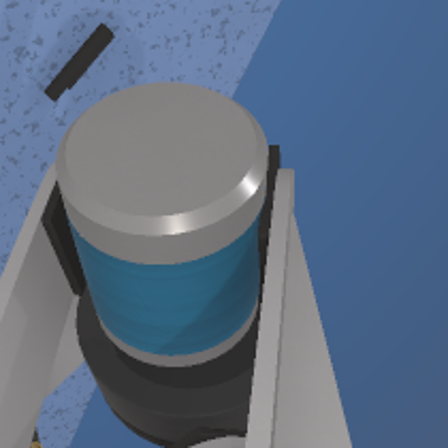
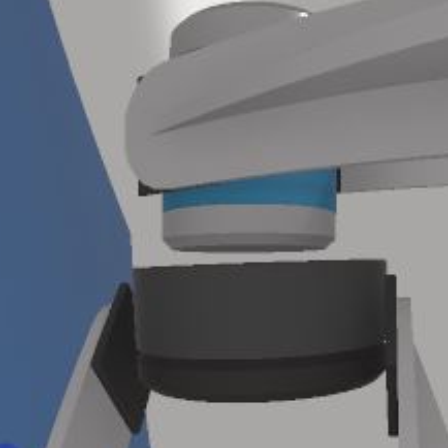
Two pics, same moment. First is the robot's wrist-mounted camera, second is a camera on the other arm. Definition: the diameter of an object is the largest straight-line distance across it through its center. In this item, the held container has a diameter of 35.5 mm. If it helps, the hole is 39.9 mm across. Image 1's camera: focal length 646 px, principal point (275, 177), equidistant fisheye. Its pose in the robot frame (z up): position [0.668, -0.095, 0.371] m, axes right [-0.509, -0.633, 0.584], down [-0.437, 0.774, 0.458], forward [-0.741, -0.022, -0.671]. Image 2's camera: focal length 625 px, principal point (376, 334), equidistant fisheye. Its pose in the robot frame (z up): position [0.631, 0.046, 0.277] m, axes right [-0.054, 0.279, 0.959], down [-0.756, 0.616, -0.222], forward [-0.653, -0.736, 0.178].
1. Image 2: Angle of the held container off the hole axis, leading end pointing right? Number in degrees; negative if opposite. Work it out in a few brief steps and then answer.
Leading end at (248, 249)
10 mm back along its center line: (249, 200)
If it were straight, that would be at (247, 200)
The difference has a component of 1.3 px right
At about 4.9 px/mm, that's 1.3 / 4.9 = 0.3 mm
Its rear end leans asin(0.3 / 10) = 2° that way, so its leading end points left
So: -2

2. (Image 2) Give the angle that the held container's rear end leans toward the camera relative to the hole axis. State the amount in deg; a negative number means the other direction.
-2
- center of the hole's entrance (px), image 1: (191, 307)
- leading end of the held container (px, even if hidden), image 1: (177, 298)
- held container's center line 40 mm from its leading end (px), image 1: (163, 171)
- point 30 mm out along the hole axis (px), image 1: (177, 220)
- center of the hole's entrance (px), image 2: (259, 262)
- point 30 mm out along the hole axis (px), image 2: (257, 119)
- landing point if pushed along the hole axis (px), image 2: (249, 262)
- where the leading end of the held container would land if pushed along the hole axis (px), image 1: (178, 305)

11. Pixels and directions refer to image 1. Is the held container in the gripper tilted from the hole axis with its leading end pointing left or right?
left
